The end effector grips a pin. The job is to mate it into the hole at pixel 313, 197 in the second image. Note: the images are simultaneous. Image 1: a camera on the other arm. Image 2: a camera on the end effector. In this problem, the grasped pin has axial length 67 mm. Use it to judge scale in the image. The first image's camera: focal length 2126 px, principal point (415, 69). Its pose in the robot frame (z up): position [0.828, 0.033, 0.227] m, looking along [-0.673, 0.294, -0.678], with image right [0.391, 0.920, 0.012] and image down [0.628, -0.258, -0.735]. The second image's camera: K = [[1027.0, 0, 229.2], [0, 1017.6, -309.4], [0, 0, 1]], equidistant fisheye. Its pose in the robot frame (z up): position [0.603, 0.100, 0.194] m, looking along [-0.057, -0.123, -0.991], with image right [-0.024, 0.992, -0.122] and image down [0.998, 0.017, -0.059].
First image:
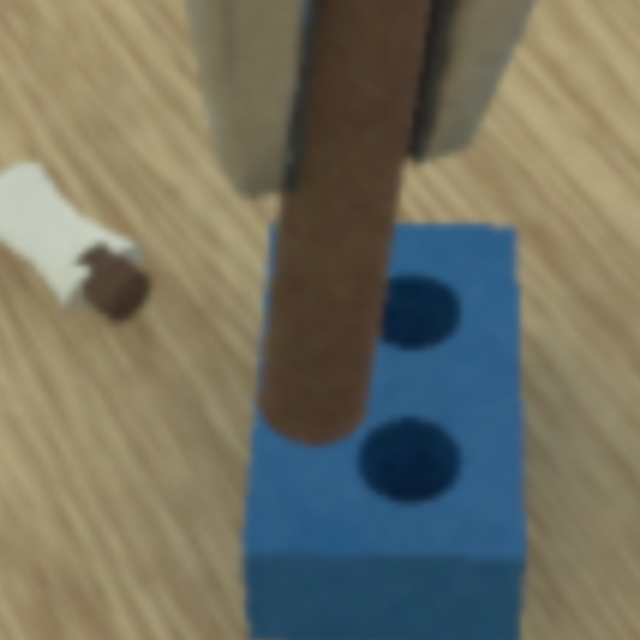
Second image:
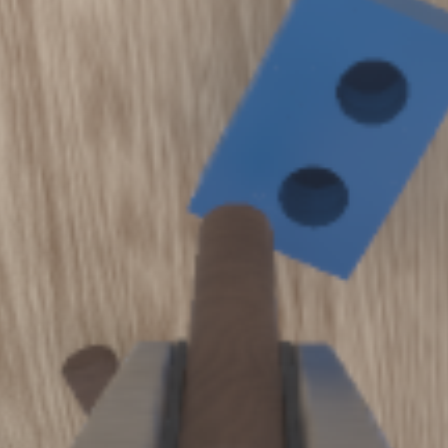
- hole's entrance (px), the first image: (409, 459)
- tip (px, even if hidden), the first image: (311, 409)
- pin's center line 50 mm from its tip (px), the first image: (355, 77)
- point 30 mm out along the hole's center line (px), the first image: (412, 293)
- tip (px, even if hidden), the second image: (235, 231)
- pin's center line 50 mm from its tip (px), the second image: (232, 404)
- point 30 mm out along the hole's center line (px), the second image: (304, 275)
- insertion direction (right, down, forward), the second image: [0.12, 0.06, 0.99]
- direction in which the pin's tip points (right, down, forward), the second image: [0.01, 0.05, 1.00]
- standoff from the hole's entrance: 15.6 mm
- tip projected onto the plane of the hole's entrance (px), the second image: (245, 194)
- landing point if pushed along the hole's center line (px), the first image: (314, 493)

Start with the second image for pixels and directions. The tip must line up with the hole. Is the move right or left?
right

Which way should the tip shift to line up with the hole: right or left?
right

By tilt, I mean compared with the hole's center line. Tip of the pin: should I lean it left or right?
Right.

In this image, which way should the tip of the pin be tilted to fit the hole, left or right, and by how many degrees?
Right, 6 degrees
